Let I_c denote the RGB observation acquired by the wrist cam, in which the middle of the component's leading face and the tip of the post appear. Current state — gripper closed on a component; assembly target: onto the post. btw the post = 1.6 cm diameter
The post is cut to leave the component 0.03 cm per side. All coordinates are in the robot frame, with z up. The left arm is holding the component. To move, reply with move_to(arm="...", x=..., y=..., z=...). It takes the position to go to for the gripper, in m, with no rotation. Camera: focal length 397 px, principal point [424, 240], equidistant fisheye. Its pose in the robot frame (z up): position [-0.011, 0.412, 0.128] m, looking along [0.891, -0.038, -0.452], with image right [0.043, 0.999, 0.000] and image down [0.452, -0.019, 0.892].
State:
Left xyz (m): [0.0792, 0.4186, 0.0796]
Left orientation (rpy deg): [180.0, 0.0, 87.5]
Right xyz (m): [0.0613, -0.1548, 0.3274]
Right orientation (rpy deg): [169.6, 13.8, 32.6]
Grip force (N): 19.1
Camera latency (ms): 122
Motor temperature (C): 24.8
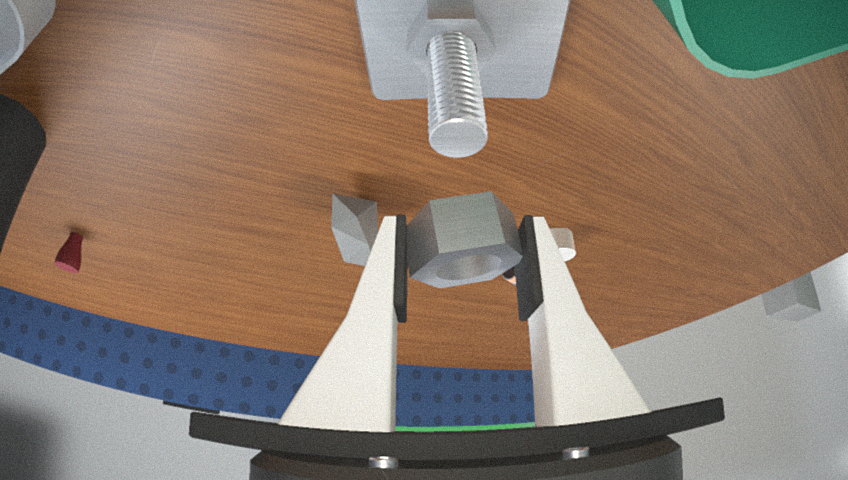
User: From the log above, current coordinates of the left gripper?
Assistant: [0.0792, 0.4186, 0.0796]

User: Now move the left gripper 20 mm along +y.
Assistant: move_to(arm="left", x=0.0792, y=0.4386, z=0.0796)

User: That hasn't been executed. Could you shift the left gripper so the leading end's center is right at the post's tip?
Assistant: move_to(arm="left", x=0.0679, y=0.4190, z=0.0620)
